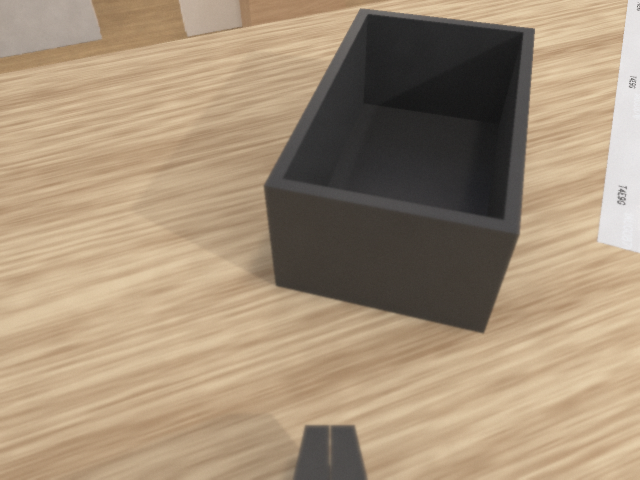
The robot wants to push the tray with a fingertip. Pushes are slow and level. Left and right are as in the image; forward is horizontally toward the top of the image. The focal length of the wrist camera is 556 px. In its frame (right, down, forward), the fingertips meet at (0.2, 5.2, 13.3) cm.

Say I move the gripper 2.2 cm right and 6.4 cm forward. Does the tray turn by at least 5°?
No
